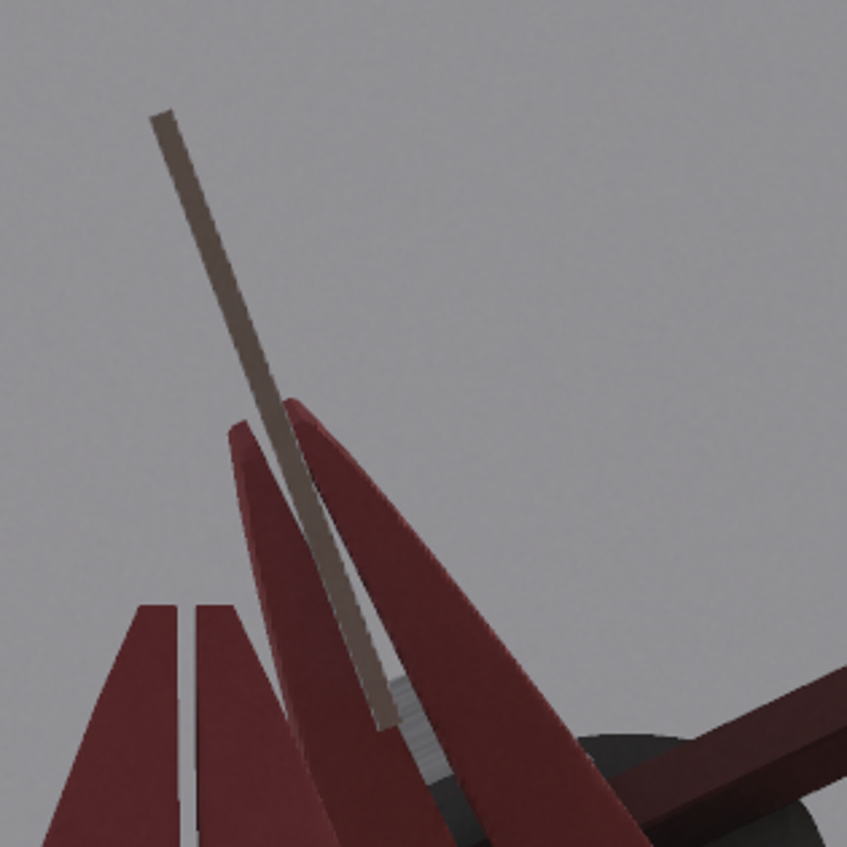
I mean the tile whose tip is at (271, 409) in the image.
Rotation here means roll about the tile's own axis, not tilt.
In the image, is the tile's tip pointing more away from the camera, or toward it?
toward
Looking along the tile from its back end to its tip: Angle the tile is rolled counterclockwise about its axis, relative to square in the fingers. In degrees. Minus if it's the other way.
6
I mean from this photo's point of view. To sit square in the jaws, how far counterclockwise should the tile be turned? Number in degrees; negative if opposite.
6
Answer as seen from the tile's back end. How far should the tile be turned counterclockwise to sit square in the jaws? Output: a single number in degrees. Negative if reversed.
-6
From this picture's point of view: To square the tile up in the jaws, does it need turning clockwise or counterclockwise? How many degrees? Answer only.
counterclockwise, 6 degrees
